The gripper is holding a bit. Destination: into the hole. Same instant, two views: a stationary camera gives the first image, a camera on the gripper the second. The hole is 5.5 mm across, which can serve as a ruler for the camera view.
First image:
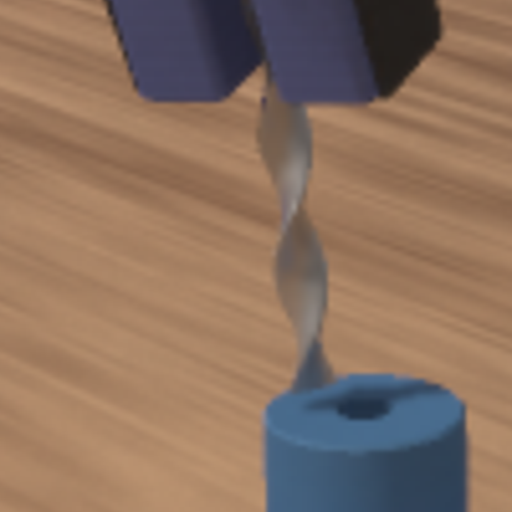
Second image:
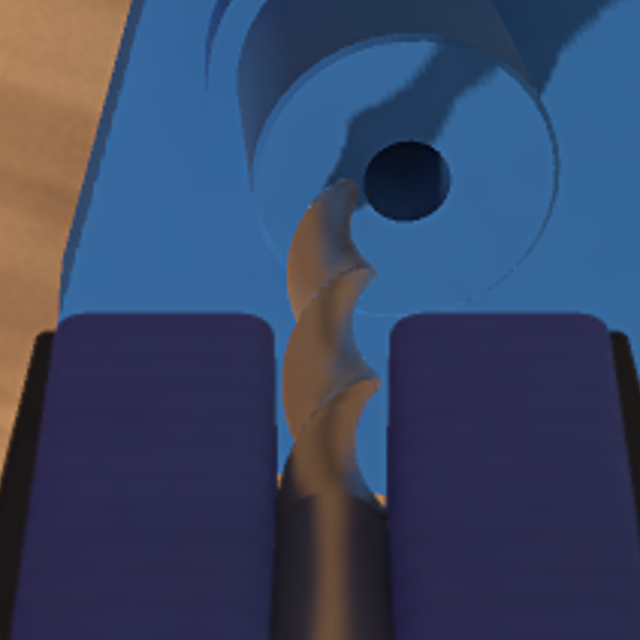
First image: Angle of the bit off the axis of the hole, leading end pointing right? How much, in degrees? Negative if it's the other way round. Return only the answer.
4
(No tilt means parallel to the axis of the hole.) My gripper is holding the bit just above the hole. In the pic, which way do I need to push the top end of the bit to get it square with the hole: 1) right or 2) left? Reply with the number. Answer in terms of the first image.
1
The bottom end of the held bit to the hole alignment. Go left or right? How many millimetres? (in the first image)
right, 5 mm
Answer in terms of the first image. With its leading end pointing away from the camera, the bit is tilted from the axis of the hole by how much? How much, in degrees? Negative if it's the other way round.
-3
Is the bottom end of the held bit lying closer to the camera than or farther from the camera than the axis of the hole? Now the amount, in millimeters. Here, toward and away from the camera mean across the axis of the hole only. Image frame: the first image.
farther, 1 mm
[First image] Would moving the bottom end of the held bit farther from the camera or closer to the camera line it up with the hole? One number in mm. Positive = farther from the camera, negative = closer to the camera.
-1
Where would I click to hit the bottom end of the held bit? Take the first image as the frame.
(313, 385)
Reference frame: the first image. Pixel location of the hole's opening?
(364, 409)
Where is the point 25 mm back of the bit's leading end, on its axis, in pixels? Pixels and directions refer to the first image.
(283, 129)
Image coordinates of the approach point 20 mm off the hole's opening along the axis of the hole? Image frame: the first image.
(357, 205)
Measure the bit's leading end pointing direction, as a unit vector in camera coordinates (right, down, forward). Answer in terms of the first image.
[0.11, 0.98, 0.16]
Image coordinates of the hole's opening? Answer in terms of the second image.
(407, 181)
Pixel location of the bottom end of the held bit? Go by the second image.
(332, 213)
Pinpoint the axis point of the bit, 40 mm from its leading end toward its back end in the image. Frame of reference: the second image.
(332, 576)
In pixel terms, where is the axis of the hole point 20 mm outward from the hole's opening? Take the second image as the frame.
(453, 330)
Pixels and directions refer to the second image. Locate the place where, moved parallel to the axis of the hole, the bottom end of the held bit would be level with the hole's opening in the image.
(329, 200)
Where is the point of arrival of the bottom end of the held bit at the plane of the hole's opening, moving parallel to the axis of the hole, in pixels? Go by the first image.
(313, 404)
